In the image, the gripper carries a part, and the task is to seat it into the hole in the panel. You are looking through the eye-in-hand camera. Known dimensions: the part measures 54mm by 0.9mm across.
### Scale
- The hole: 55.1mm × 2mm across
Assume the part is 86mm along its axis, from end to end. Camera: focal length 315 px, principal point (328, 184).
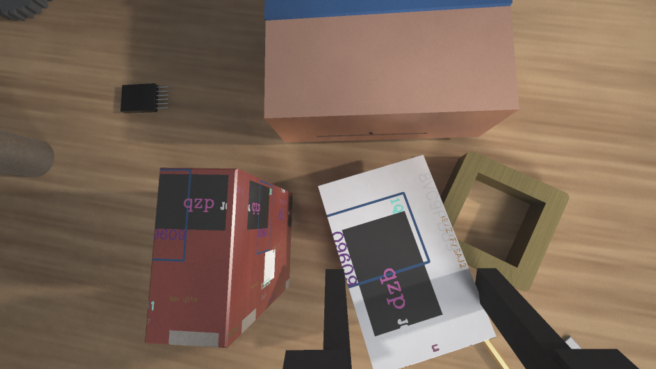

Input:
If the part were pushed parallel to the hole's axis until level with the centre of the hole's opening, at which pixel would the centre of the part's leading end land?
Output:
(369, 134)

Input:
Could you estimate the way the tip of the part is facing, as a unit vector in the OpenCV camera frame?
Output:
[-0.29, -0.92, 0.25]

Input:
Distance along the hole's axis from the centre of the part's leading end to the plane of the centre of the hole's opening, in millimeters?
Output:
18.1 mm

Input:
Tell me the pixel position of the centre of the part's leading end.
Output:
(370, 170)

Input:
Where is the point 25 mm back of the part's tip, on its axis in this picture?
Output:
(387, 218)

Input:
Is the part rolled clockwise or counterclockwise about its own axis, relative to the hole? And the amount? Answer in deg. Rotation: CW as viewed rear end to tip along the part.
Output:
3.9° clockwise

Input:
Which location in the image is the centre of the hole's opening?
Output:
(370, 134)

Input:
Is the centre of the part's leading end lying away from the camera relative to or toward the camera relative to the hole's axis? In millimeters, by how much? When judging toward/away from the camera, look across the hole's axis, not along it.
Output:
1.4 mm toward

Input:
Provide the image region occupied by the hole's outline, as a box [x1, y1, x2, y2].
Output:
[316, 132, 426, 137]

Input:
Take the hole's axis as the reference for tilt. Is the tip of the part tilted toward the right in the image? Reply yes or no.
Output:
no

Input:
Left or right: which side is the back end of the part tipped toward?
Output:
Right

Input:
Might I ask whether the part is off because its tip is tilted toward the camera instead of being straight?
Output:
No

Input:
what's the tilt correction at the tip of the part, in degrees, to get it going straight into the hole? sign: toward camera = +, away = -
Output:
+6.0°
